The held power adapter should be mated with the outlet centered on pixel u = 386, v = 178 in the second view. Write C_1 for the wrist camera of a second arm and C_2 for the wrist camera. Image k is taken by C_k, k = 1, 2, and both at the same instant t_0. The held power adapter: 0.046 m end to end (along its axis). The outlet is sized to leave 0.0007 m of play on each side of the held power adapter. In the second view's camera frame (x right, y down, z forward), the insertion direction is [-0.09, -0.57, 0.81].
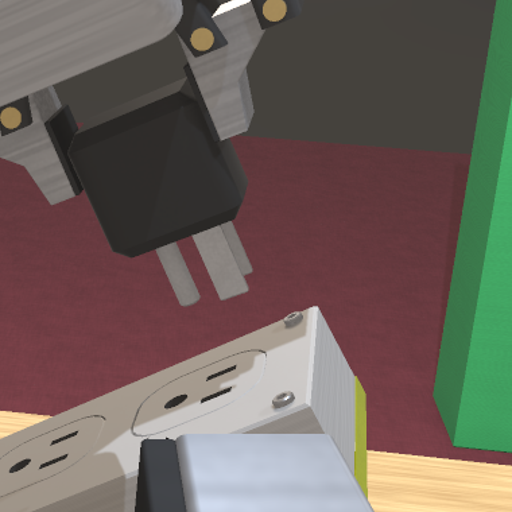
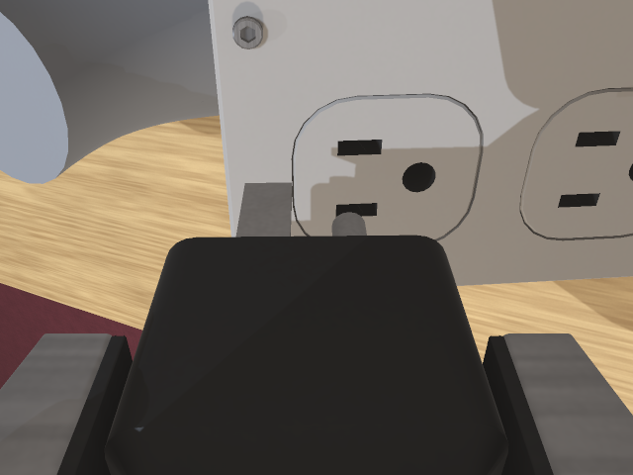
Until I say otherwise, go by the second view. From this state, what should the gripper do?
Swing the held power adapter's back end 4 deg to the right, pivoting on its leading end. Shift the held power adapter 13.9 mm to the right and 8.9 mm further from the camera. Then slide it straight in.
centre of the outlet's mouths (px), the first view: (198, 392)
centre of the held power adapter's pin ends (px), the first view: (215, 293)
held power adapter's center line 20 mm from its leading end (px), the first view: (179, 212)
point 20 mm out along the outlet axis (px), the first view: (157, 317)
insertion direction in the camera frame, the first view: [0.48, 0.87, 0.13]
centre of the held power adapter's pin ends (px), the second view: (307, 224)
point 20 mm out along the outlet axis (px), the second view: (411, 244)
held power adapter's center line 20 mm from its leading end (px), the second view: (307, 322)
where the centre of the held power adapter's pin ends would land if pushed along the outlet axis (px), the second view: (298, 156)
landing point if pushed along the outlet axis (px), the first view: (259, 375)
